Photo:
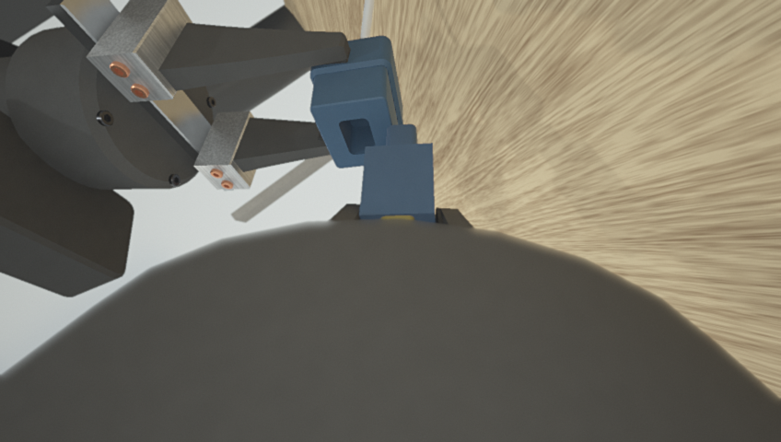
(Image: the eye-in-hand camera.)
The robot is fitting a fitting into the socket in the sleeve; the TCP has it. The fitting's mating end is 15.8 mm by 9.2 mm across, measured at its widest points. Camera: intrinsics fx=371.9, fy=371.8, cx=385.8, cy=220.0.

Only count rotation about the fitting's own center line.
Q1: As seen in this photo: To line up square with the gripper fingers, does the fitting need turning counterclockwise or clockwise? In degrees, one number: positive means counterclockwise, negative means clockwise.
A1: -7
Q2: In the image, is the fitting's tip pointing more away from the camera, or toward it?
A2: Away
